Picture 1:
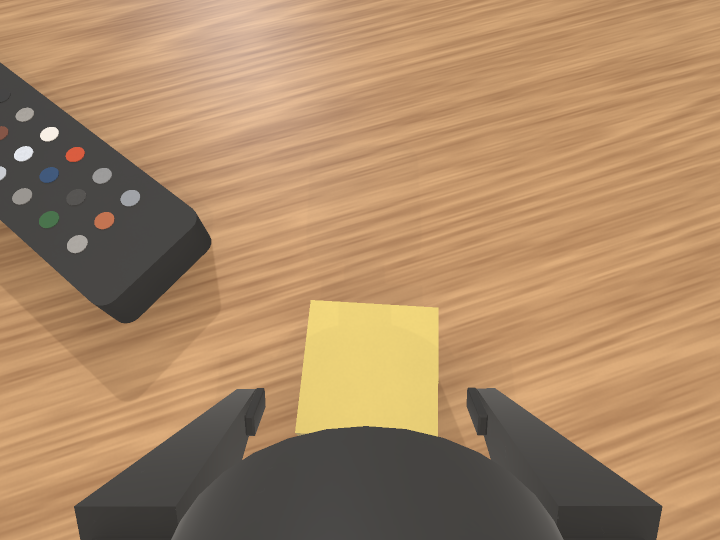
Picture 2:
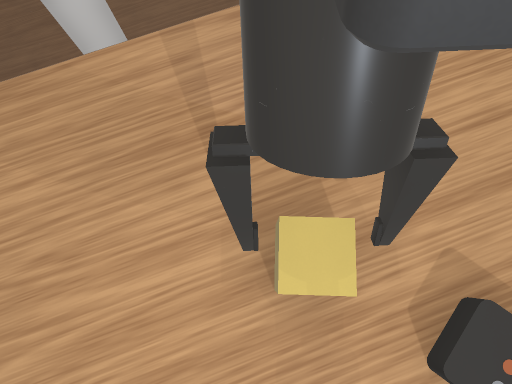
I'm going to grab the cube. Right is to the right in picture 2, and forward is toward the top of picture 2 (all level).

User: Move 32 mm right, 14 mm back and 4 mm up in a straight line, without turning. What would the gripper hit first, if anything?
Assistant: The cube
